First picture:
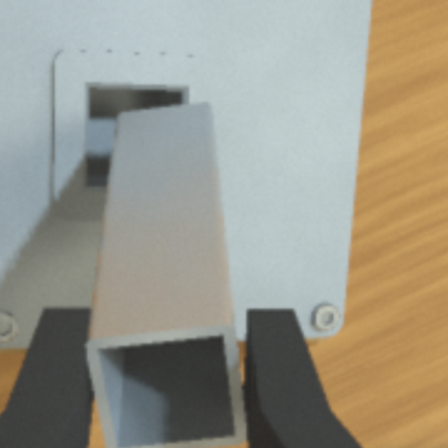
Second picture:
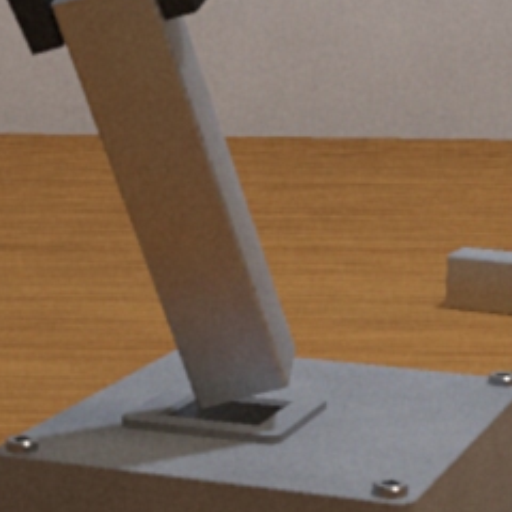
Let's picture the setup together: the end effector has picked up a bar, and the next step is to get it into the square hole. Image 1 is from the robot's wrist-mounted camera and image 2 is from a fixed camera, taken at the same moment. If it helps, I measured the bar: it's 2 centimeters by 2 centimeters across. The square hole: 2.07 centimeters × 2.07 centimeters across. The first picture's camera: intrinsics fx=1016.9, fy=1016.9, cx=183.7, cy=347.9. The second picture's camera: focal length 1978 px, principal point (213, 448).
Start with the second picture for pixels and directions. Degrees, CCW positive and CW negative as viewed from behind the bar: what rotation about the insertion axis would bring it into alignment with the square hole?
-12°
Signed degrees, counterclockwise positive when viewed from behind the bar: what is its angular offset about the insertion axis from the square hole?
+12
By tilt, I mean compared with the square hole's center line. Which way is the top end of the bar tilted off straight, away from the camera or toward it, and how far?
Toward the camera, 11 degrees
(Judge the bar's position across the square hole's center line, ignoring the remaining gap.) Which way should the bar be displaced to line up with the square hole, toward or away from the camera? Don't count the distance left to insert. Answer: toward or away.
away
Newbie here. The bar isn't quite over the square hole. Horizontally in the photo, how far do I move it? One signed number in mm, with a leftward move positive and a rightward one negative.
+4.4 mm
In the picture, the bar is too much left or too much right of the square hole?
Too much right
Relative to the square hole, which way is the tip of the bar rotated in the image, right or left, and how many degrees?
Right, 19 degrees
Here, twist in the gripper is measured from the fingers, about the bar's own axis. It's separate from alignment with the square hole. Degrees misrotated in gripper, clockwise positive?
-8°
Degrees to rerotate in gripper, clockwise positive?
+8°
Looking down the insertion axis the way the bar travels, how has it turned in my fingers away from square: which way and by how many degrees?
Counterclockwise, 8 degrees
